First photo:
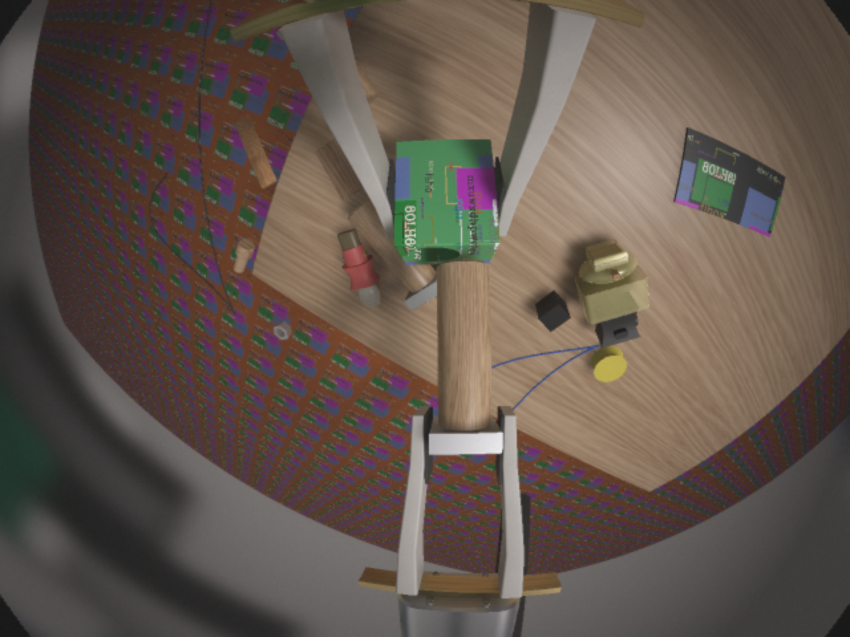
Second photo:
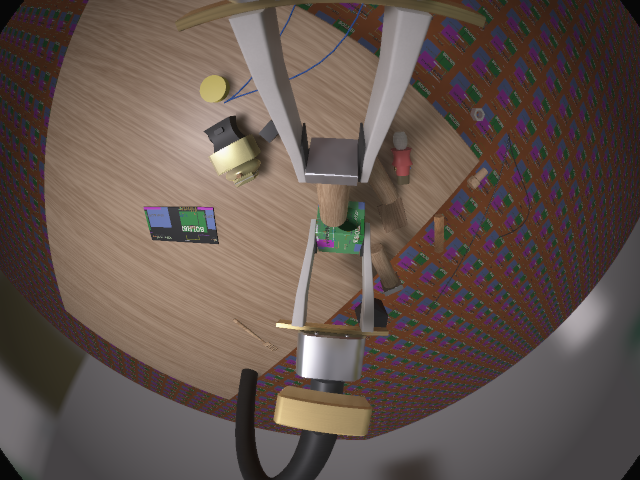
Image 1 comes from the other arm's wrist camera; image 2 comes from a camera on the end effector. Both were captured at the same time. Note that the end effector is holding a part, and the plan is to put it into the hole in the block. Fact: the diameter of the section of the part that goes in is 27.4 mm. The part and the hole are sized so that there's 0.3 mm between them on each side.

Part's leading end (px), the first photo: (462,264)
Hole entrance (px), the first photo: (433,254)
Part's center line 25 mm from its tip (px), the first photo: (463,311)
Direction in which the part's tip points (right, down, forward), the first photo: [-0.01, -1.00, 0.07]
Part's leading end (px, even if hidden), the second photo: (333,215)
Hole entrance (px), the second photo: (347,219)
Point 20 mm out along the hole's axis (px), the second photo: (348,209)
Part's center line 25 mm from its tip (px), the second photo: (333,203)
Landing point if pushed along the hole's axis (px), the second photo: (333,218)
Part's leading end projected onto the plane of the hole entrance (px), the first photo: (462,254)

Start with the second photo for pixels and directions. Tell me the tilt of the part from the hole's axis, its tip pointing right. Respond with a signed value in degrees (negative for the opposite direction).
0

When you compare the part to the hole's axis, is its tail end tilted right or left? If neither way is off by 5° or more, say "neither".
neither

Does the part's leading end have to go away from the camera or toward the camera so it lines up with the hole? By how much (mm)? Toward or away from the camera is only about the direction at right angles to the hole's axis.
Toward, 0.1 mm
